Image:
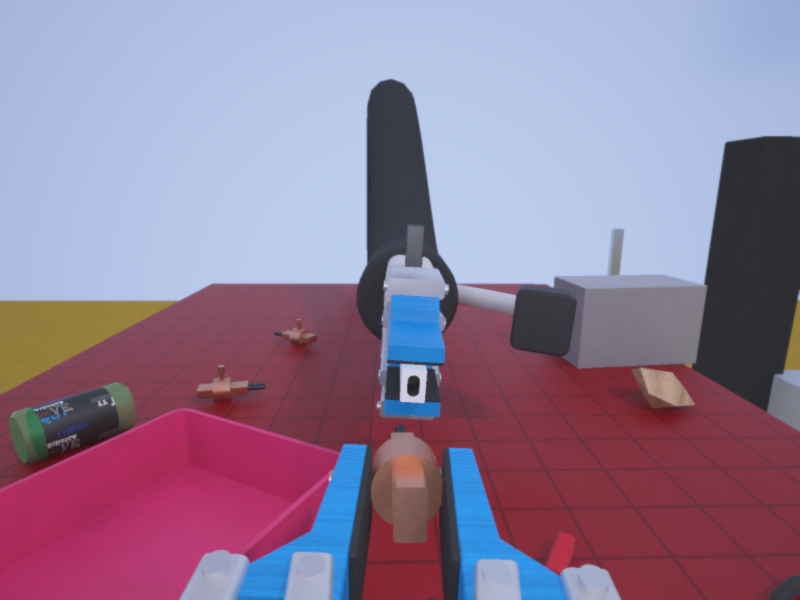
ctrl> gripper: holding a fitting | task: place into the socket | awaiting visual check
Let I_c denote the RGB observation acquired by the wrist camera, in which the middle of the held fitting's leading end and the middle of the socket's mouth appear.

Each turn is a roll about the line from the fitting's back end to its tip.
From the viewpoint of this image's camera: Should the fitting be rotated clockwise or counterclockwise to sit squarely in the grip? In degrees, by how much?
0 degrees
